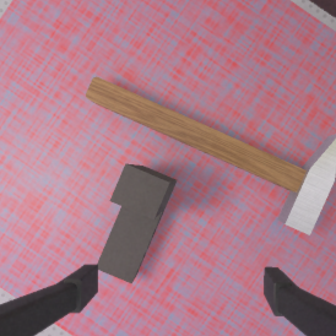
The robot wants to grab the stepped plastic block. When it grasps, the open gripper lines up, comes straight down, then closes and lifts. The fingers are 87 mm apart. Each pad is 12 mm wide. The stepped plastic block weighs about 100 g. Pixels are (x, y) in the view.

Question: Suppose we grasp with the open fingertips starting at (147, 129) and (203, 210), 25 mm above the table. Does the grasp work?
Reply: No.
